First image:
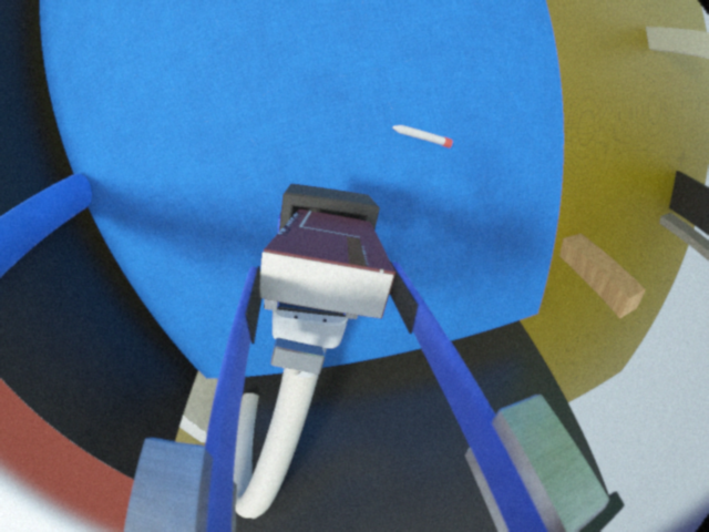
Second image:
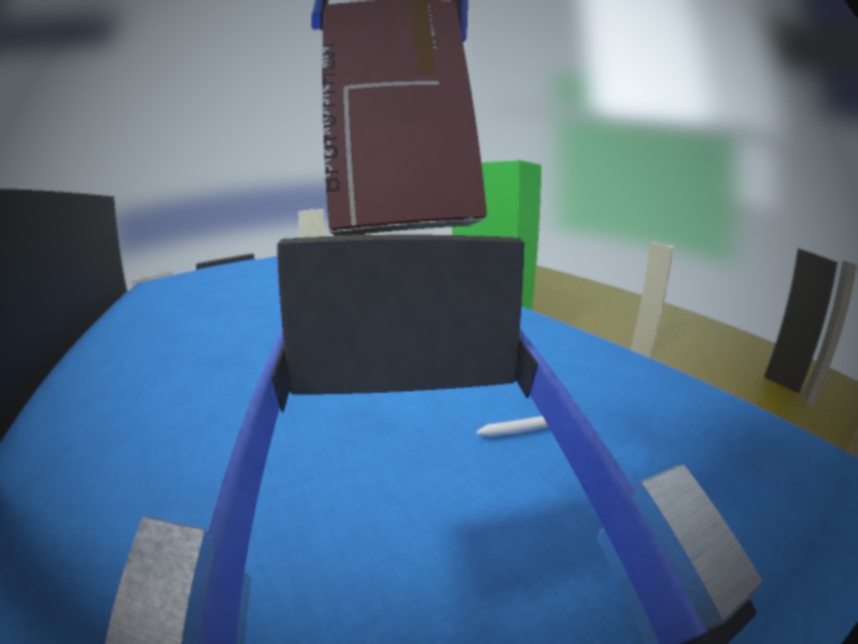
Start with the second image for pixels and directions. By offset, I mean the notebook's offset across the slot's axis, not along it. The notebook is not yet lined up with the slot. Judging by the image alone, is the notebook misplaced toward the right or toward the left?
Toward the right

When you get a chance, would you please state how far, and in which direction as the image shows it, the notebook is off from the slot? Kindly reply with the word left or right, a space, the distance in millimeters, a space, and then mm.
right 4.1 mm

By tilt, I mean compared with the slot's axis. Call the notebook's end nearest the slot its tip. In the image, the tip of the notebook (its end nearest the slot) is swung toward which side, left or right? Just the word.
right

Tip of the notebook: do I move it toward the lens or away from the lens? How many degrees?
Away from the lens, 4°

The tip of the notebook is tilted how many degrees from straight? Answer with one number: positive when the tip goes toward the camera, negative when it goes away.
+4°
